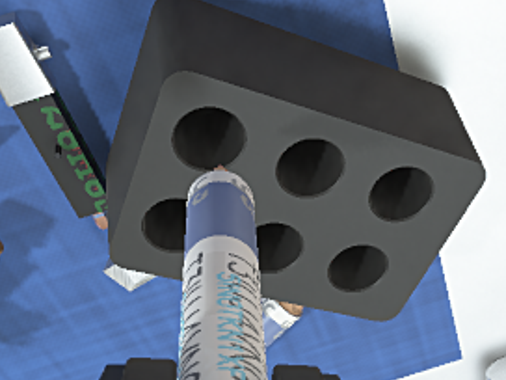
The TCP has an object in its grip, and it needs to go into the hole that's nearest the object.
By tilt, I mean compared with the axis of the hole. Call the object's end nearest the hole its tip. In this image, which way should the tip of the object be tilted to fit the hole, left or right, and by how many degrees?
Left, 4 degrees
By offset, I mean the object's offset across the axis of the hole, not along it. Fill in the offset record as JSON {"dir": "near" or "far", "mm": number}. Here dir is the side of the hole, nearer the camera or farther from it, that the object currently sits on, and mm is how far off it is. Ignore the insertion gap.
{"dir": "near", "mm": 4.3}
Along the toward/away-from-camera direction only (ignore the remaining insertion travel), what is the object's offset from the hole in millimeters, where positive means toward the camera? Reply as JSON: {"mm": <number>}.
{"mm": 4.3}
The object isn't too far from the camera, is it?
No, it isn't.
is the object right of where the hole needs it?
yes
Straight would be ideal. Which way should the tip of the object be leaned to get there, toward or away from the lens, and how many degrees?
Toward the lens, 13°
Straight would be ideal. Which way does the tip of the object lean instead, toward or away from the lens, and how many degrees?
Away from the lens, 13°
